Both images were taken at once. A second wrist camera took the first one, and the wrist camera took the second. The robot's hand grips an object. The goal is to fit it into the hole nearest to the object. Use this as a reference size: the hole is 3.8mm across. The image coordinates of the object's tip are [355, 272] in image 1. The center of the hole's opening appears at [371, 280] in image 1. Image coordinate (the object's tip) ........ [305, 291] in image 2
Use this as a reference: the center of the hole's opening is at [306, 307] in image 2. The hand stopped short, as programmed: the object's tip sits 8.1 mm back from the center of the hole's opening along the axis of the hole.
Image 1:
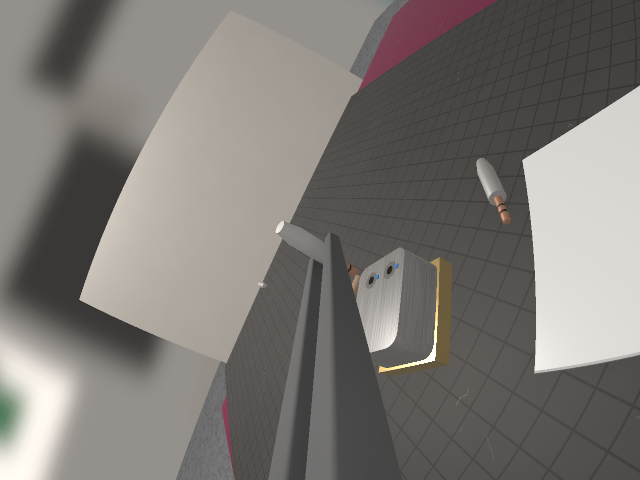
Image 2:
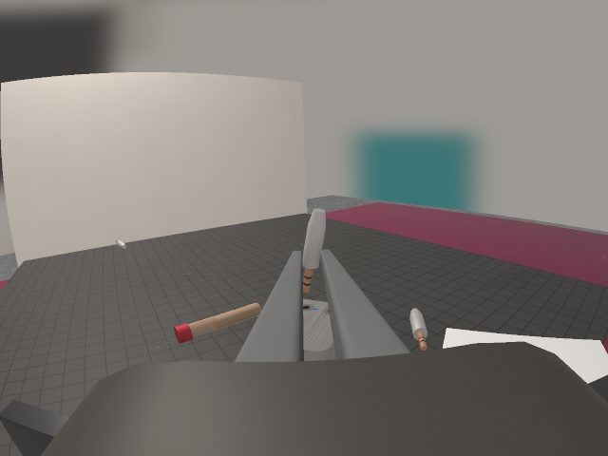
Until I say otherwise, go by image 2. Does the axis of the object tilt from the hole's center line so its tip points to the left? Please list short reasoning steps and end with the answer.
Tip at [305, 291]
30 mm back along its center line: [315, 231]
If it were straight, that would be at [302, 229]
The difference has a component of 12.9 px to the right
At about 2.29 px/mm, that's 12.9 / 2.29 = 5.6 mm
Its tail end leans asin(5.6 / 30) = 11° that way, so its tip points to the left
Final answer: yes
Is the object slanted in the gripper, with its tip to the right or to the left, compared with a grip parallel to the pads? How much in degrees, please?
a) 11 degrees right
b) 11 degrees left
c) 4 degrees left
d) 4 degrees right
b
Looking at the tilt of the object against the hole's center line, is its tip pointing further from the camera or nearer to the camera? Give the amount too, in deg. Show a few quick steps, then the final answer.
If it were straight, the object would be seen about 66° from end-on
It's seen about 60° from end-on
Its tail end leans 66 - 60 = 6° nearer to the camera, so its tip points further from the camera
Final answer: 6 degrees further
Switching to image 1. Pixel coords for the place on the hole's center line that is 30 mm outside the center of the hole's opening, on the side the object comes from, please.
[310, 253]
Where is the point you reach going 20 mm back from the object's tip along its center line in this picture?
[320, 251]
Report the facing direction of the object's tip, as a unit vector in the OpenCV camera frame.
[0.75, 0.46, 0.48]
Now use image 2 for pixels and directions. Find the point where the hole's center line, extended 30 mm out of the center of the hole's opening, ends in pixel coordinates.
[303, 247]
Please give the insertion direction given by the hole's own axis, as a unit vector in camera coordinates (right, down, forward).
[0.04, 0.97, 0.22]
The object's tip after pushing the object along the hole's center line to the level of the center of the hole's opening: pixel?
[306, 306]
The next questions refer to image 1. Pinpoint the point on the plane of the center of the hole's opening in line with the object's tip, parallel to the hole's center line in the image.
[371, 279]
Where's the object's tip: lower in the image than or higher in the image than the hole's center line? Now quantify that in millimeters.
0.4 mm higher
